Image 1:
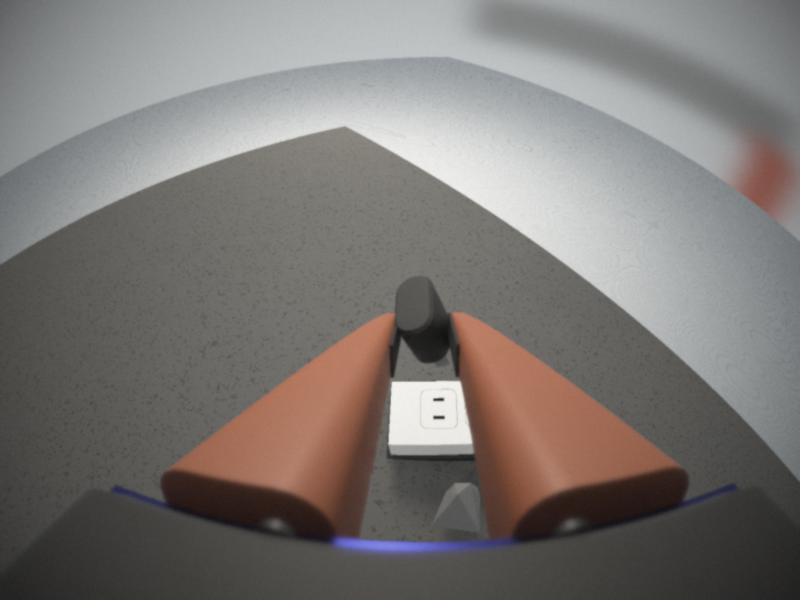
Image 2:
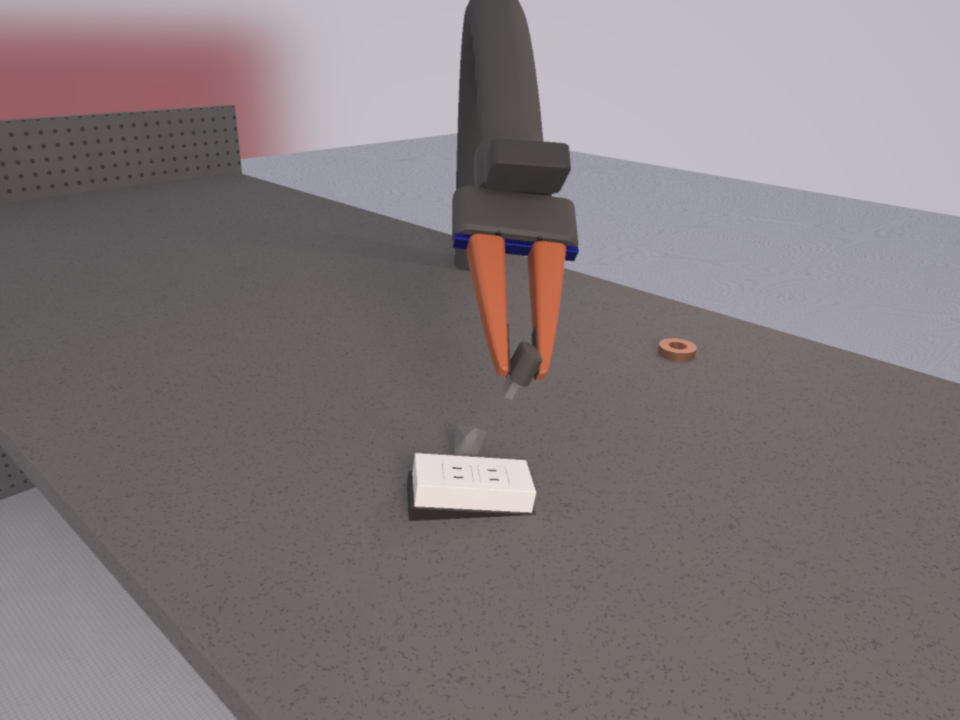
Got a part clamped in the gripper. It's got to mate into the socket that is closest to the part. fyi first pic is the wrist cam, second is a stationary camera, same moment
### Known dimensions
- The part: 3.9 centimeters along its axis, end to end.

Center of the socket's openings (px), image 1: [438, 408]
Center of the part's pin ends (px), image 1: [443, 353]
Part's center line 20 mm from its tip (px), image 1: [429, 329]
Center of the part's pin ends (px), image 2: [506, 394]
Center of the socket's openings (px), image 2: [493, 474]
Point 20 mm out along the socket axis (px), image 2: [497, 452]
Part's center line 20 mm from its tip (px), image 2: [519, 372]
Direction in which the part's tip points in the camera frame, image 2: [-0.46, 0.83, 0.31]
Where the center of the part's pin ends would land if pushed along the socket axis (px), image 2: [492, 471]
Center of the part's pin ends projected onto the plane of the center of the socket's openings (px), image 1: [438, 415]
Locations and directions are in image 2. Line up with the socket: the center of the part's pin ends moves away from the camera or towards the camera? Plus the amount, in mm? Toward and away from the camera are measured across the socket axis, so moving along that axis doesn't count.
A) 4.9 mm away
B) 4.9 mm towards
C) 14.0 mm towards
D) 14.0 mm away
B
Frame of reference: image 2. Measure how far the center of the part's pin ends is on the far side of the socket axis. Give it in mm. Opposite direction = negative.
4.9
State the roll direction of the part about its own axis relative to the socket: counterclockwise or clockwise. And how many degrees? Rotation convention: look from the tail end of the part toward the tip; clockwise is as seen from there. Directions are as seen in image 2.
0 degrees
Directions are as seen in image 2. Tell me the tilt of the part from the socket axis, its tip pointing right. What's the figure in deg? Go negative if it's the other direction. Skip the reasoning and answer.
-19
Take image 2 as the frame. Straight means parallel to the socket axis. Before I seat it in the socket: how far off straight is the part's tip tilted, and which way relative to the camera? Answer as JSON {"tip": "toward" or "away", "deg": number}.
{"tip": "toward", "deg": 6}
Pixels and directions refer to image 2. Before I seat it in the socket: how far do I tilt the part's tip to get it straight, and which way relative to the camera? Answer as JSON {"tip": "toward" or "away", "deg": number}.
{"tip": "away", "deg": 6}
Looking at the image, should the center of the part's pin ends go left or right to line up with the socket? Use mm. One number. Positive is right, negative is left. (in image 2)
1.0
